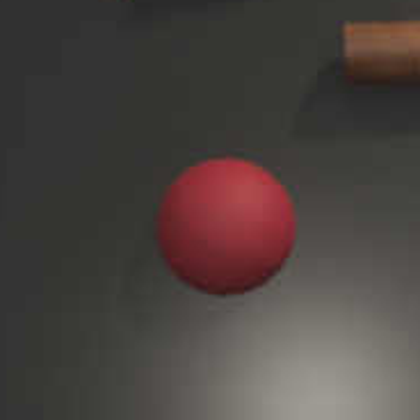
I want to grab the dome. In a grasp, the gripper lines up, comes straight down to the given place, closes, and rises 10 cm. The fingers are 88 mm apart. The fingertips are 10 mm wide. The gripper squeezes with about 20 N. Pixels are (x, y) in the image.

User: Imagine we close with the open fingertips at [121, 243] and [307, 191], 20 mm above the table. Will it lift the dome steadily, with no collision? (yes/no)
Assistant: no
